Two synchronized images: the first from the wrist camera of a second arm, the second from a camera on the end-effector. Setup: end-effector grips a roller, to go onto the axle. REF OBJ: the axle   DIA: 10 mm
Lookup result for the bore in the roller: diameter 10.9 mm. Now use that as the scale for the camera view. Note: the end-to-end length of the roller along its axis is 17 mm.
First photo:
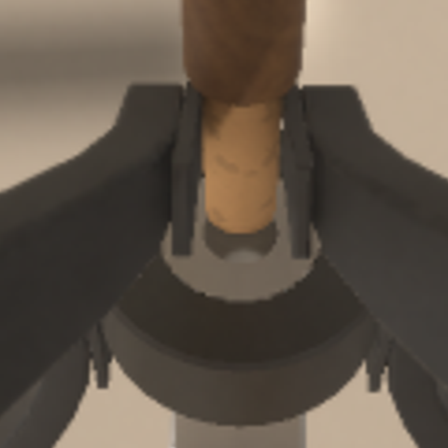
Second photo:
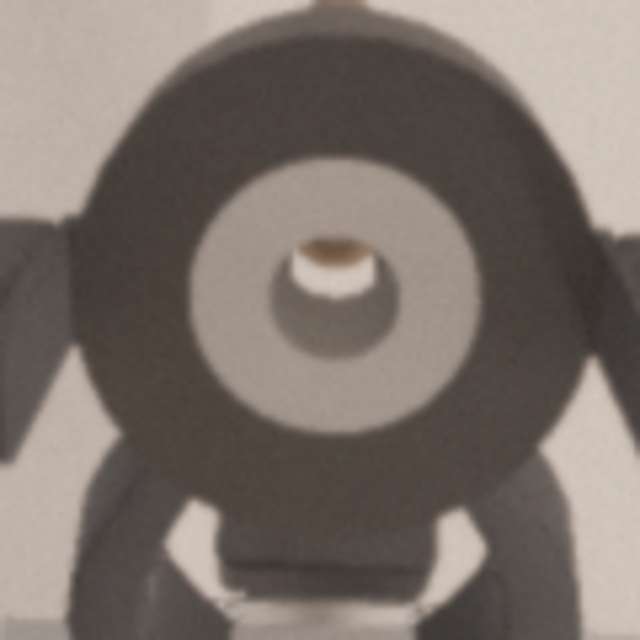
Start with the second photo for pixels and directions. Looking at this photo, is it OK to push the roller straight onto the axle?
Yes. It's lined up and straight, so slide it straight on.
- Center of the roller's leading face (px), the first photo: (240, 232)
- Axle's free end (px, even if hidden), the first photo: (240, 213)
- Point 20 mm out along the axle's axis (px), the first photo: (239, 290)
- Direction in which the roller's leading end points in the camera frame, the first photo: [-0.01, -0.70, -0.71]
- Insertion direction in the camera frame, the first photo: [-0.01, -0.70, -0.71]
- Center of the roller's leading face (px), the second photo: (335, 239)
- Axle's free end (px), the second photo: (335, 226)
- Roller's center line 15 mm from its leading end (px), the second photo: (334, 292)
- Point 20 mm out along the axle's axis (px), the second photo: (334, 294)
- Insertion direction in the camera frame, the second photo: [0.01, -0.27, 0.96]
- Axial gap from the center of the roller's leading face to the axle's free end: 4.6 mm
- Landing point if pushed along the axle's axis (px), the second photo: (335, 226)
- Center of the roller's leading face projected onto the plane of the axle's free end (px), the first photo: (240, 213)
